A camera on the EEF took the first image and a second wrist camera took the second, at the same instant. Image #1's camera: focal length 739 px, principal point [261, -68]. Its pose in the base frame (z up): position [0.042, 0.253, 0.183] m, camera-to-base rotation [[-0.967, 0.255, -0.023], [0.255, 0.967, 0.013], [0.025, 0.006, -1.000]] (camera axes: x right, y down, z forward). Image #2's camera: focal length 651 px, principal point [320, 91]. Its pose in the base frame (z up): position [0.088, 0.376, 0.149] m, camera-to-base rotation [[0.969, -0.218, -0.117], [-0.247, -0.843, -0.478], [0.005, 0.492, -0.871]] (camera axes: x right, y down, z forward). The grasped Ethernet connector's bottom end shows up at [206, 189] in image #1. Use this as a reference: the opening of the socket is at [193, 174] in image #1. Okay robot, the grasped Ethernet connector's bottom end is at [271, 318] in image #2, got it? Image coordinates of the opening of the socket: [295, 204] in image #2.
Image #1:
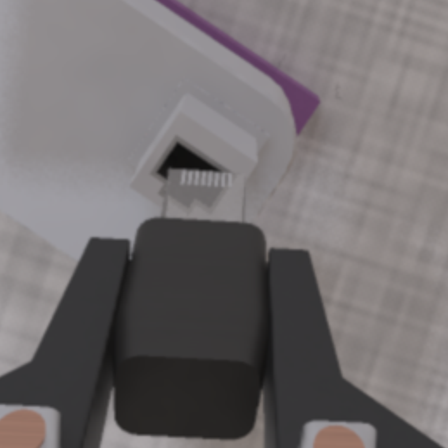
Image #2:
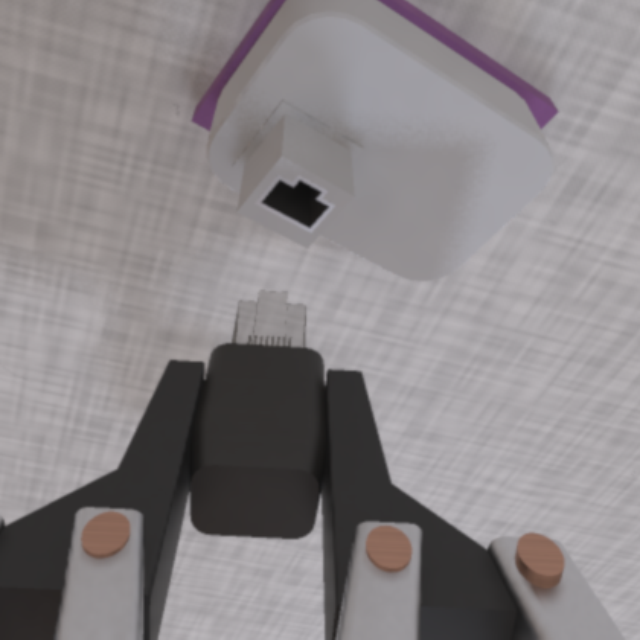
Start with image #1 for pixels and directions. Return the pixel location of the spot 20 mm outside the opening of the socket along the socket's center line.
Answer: [185, 216]
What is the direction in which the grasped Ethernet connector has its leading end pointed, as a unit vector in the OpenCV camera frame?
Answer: [-0.02, -0.26, 0.97]
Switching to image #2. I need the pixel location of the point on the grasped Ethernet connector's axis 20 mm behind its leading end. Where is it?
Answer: [263, 400]
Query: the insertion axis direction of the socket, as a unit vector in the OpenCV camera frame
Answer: [-0.01, -0.49, 0.87]
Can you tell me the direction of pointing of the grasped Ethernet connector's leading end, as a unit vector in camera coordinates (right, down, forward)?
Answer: [-0.02, -0.26, 0.97]
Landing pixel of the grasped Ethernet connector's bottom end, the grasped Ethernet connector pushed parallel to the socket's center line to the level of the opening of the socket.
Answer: [278, 226]
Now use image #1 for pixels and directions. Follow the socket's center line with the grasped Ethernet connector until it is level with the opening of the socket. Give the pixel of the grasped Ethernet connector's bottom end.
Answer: [212, 143]
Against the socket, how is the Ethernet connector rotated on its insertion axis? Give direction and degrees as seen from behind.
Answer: Anticlockwise 30°
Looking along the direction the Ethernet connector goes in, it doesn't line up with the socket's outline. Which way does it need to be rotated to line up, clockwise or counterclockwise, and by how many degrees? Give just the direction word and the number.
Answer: clockwise 30
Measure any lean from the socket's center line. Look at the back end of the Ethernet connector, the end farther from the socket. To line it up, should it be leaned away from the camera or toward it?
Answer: Toward it
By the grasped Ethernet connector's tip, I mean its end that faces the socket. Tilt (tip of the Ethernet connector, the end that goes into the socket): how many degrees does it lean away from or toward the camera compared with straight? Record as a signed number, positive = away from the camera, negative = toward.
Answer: -14°
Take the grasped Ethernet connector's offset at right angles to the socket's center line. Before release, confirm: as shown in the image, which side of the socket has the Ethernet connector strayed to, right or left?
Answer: Right
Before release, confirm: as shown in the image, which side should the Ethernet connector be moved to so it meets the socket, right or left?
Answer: Left
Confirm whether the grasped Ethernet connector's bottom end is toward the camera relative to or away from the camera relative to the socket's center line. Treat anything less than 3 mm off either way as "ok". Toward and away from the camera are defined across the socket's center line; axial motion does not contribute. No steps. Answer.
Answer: Toward
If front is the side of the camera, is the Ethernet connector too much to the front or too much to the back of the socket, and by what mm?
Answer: Too much to the front, 6.3 mm.
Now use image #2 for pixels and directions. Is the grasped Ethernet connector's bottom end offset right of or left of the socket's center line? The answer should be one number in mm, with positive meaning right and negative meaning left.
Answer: -3.2
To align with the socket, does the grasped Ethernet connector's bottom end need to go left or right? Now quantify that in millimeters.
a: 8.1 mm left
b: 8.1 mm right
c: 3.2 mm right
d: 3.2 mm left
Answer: c
